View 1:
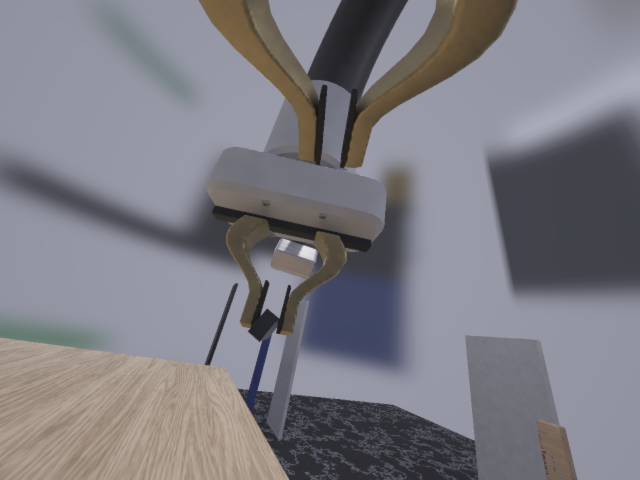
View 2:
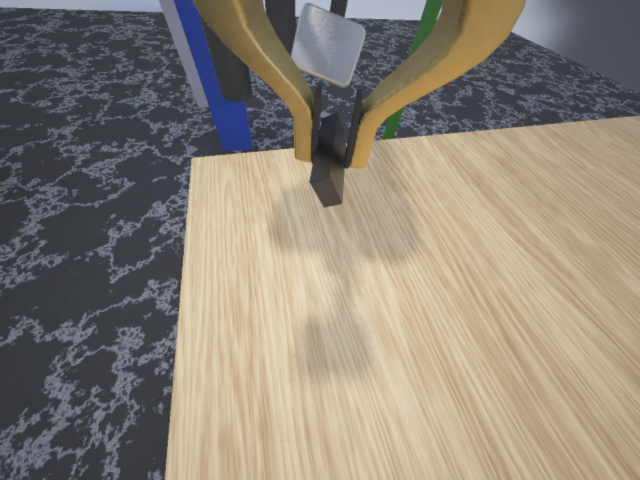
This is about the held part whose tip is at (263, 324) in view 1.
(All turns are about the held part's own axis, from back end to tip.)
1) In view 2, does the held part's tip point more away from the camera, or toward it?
Away
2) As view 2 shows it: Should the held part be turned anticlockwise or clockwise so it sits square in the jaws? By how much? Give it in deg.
Clockwise, 26.9°
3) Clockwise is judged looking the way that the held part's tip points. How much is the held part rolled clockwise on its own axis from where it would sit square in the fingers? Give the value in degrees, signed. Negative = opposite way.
-26.9
